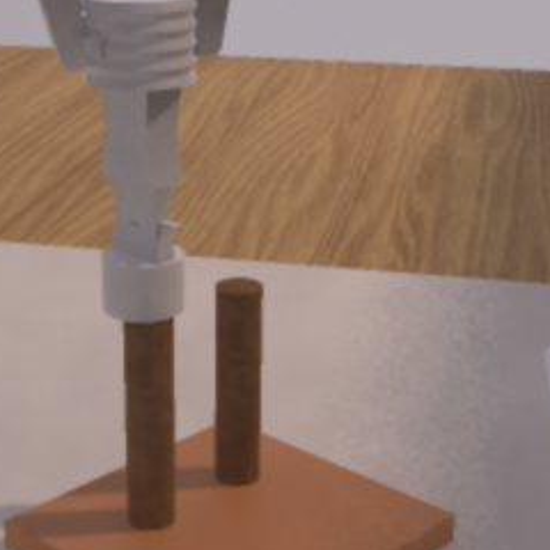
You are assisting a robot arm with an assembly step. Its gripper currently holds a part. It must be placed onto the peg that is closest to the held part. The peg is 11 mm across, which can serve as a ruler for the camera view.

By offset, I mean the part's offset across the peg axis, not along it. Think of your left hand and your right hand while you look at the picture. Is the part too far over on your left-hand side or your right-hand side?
It's too far over on the left-hand side.
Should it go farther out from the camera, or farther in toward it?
Farther in toward the camera, 4.7 mm.
